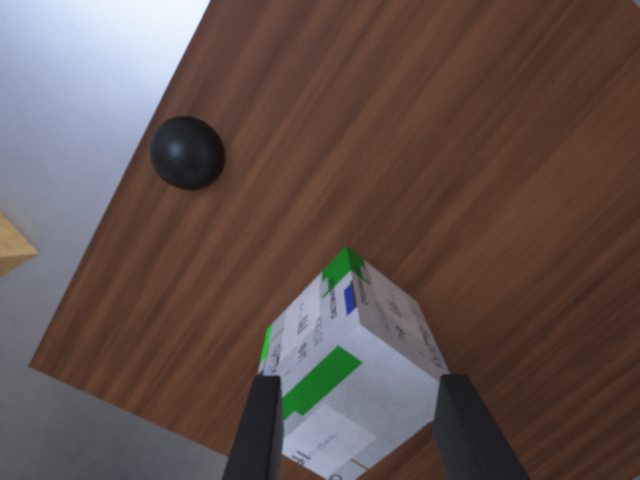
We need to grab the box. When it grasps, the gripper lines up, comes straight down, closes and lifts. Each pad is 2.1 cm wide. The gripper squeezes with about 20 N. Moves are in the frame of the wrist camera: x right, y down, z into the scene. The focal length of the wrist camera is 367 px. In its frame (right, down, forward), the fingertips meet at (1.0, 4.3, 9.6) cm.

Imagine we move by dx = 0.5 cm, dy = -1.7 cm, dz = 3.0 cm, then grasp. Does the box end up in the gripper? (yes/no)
no

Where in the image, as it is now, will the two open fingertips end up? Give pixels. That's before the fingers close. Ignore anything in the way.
(306, 316) and (423, 316)

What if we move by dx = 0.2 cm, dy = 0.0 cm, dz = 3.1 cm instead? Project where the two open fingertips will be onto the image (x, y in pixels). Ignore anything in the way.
(297, 365) and (413, 364)

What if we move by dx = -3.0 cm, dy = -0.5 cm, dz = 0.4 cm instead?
(175, 382) and (322, 381)

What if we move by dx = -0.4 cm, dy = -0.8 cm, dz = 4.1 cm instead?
(284, 334) and (392, 333)

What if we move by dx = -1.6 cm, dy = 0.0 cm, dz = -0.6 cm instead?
(213, 416) and (376, 415)

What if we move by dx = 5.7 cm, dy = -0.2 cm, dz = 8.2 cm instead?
(417, 325) and (500, 324)

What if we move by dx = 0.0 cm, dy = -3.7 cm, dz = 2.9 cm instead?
(291, 258) and (409, 257)

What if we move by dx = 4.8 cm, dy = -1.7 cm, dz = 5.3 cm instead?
(414, 304) and (513, 303)

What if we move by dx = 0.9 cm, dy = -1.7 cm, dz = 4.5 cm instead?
(318, 307) and (422, 306)
